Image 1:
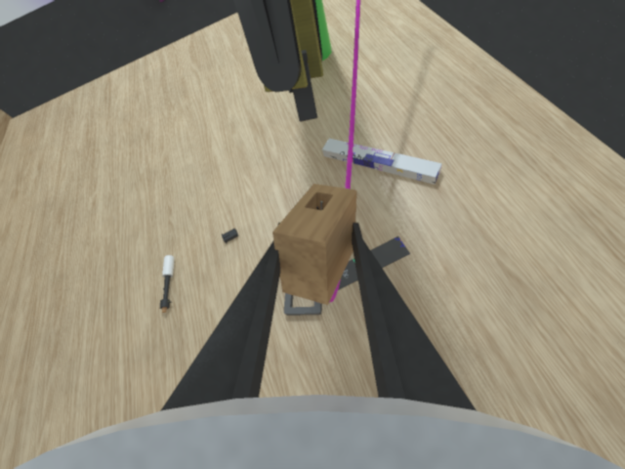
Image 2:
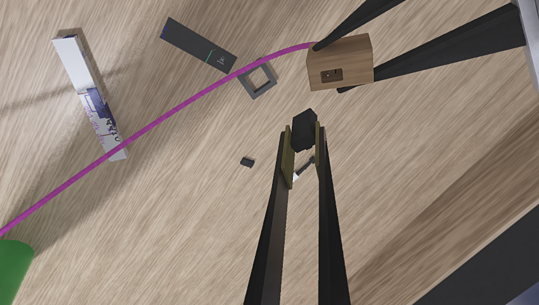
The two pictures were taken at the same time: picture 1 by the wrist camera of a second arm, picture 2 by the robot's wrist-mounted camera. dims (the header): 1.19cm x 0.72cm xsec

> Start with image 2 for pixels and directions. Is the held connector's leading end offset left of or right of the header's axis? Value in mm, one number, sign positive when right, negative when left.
-11.5

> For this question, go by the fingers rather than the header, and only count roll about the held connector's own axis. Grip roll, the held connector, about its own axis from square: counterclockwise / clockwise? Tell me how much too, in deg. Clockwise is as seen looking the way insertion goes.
25.5° counterclockwise

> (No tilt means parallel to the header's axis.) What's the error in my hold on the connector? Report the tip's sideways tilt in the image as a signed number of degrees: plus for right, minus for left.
-3.9°

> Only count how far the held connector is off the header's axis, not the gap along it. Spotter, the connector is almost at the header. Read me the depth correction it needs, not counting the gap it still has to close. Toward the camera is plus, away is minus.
+12.0 mm

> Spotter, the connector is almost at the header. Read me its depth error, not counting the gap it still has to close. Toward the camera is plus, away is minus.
-12.0 mm

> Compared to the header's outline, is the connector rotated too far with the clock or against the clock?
against

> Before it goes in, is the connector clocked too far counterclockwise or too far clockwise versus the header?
counterclockwise

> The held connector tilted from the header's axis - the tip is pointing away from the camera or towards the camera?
towards

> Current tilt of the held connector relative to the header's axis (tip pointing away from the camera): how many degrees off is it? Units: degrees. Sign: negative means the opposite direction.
-7.6

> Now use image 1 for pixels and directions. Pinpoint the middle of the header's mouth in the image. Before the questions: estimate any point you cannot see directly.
(319, 200)

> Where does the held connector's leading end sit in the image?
(308, 116)

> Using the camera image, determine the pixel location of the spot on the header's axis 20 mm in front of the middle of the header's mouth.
(316, 148)

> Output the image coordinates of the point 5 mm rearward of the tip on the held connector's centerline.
(305, 101)

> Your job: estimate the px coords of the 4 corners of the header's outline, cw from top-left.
(316, 191), (333, 194), (322, 210), (303, 207)

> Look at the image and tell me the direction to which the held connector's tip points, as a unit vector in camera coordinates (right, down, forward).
[0.19, 0.80, 0.57]

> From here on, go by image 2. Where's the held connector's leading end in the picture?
(304, 116)

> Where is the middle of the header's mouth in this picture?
(331, 76)

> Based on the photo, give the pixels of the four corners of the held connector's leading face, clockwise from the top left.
(292, 117), (310, 107), (317, 115), (299, 125)

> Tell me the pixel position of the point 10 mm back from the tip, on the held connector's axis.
(304, 129)

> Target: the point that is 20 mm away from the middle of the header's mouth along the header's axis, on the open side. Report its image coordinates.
(330, 92)

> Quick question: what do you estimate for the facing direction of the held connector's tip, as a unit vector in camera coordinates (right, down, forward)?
[0.12, -0.72, 0.69]

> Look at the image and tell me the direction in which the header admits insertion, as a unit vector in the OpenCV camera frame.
[0.19, -0.61, 0.77]

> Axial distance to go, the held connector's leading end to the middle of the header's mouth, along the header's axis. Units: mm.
25.9 mm

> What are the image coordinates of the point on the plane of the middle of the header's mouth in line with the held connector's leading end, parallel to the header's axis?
(308, 93)

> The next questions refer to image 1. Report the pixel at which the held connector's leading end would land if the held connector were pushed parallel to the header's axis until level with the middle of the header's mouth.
(312, 180)

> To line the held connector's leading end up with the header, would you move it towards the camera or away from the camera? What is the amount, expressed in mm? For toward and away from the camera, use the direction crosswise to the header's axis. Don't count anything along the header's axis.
16.5 mm towards
